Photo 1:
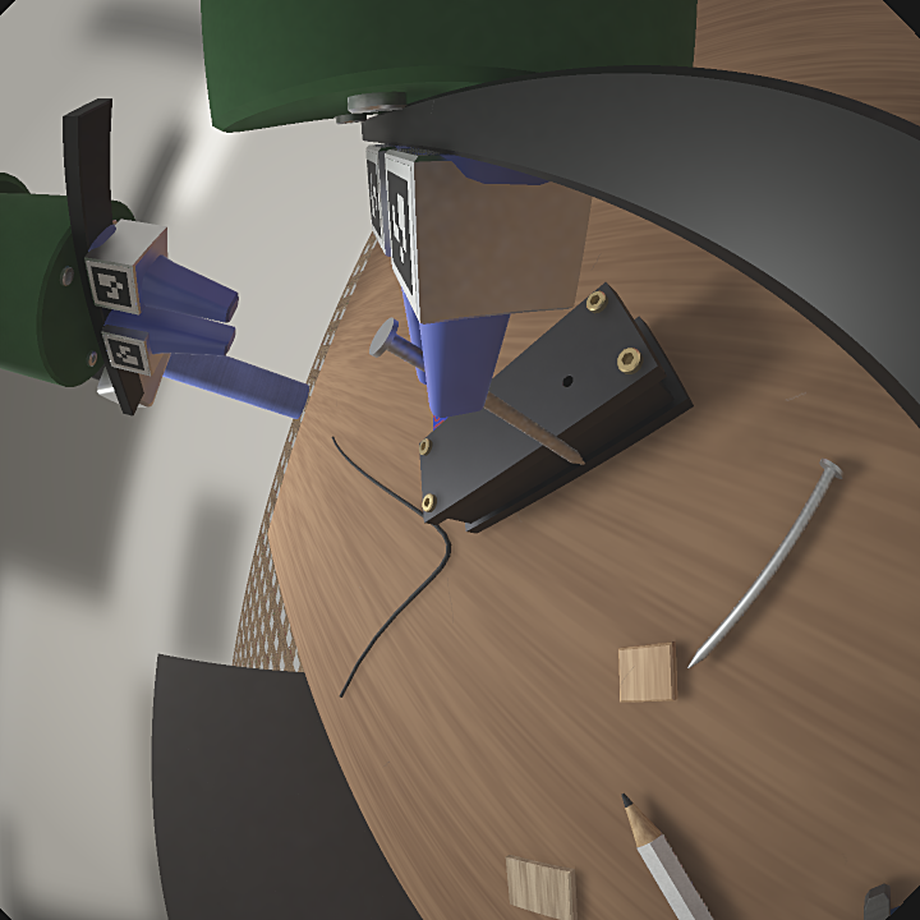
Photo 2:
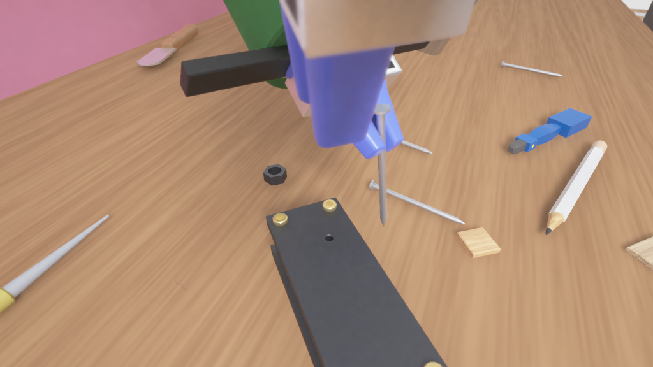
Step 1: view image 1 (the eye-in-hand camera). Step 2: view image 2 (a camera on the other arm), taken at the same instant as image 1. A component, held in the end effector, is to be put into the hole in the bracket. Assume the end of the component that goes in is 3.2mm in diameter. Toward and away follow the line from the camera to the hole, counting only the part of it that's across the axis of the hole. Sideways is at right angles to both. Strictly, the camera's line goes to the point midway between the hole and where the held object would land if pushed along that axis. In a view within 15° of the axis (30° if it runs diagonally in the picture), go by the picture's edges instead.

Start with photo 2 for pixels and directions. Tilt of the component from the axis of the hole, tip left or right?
right
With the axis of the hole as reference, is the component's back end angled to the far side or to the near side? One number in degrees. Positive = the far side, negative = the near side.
1
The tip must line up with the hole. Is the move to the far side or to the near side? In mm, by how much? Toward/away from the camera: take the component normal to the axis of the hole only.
9.2 mm to the near side
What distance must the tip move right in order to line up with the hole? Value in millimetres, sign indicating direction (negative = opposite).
-23.9
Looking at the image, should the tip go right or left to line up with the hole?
left
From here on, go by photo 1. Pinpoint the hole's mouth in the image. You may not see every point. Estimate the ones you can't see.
(567, 381)
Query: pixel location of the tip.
(584, 463)
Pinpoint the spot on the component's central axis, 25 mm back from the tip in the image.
(518, 420)
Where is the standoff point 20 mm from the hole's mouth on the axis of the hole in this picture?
(518, 349)
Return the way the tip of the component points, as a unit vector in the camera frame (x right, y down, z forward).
[0.76, 0.36, 0.54]
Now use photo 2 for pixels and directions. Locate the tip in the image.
(383, 226)
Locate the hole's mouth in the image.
(329, 238)
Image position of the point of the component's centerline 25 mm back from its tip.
(382, 182)
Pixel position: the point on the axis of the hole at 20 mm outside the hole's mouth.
(328, 203)
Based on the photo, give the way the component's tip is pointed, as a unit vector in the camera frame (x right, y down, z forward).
[0.11, 0.80, 0.59]
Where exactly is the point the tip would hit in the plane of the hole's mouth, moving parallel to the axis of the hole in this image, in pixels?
(383, 226)
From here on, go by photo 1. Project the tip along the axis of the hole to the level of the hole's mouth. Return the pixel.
(584, 463)
